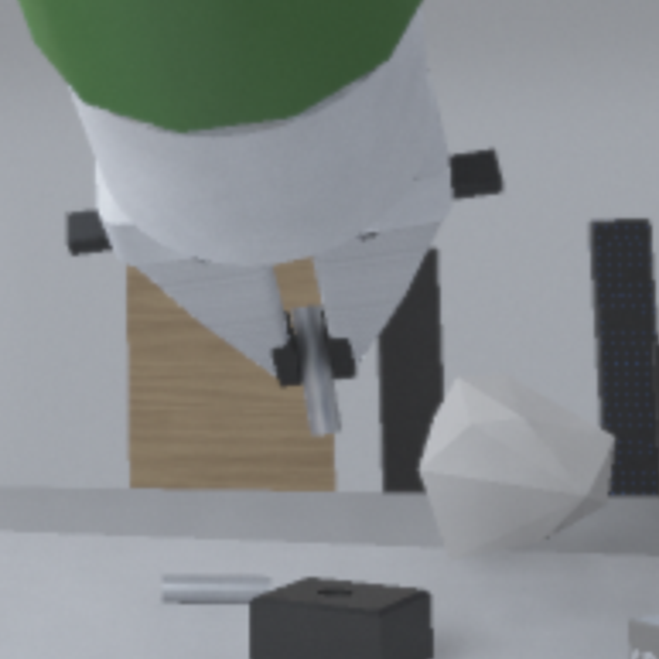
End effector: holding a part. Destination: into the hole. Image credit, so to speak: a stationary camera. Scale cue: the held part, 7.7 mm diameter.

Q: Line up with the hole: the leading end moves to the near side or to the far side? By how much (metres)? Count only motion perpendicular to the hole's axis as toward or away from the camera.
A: Unclear from this view: somewhere between 0.0110 m to the near side and 0.0070 m to the far side. I'd look again from closer, or from another side.

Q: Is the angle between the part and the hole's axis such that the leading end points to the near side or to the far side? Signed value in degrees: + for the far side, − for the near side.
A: -3

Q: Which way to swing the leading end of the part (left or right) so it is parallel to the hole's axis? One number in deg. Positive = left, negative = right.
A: +8

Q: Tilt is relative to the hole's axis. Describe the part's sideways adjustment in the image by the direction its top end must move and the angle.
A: Right, 8°

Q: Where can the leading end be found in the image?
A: (326, 433)

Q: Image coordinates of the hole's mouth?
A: (335, 592)

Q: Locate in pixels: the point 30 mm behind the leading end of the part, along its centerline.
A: (306, 311)

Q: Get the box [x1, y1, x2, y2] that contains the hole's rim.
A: [316, 589, 354, 596]

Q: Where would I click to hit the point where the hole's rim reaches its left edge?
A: (316, 592)

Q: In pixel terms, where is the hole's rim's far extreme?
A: (335, 589)

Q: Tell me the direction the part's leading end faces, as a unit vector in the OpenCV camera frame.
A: [0.12, 0.97, -0.22]

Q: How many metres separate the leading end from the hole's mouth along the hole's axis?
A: 0.0370 m

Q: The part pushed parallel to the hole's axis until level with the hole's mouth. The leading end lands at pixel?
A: (331, 590)
